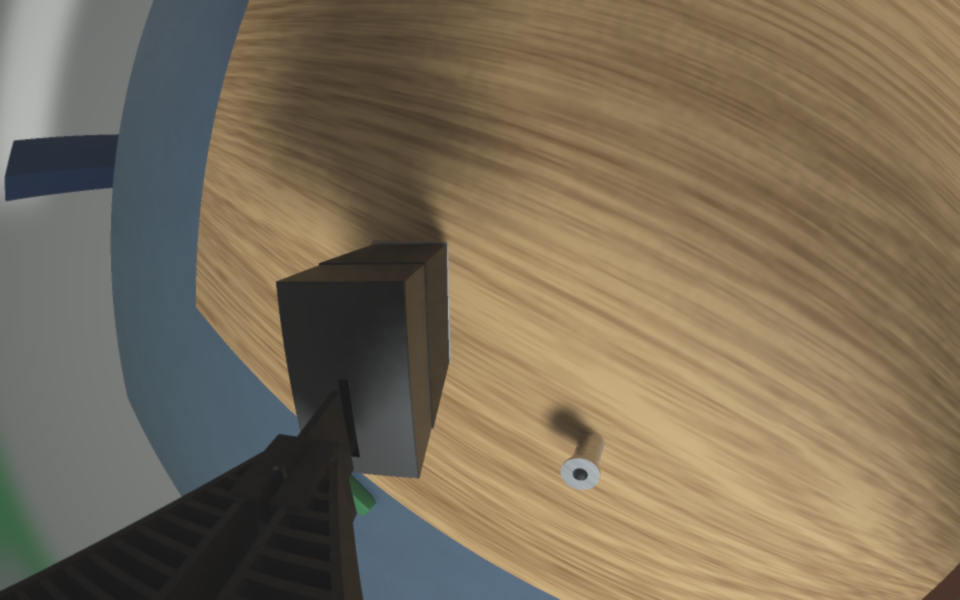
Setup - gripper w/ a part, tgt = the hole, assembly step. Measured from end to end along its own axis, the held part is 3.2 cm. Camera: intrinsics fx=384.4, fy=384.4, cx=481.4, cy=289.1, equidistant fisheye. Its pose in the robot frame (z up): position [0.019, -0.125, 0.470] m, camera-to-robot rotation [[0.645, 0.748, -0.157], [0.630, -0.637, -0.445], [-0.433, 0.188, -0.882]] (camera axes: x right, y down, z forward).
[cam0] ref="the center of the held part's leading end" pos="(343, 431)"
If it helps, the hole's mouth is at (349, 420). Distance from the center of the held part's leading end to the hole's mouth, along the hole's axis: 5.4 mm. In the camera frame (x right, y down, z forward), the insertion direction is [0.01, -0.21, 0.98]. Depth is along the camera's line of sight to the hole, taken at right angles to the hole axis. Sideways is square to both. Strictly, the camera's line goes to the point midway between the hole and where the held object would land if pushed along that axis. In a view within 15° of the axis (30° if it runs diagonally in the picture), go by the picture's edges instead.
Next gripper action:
It's lined up and straight, so guide it straight in.
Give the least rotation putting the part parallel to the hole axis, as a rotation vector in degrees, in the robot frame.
[0, 0, 0]
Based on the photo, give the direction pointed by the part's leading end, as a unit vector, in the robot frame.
[-0.31, -0.29, -0.91]
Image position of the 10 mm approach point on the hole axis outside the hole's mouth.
(336, 440)
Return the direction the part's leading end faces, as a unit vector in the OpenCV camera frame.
[0.01, -0.21, 0.98]
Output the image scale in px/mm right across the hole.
3.7
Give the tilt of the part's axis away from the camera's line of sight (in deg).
40°
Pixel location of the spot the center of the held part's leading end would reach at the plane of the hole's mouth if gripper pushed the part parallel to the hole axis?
(349, 421)
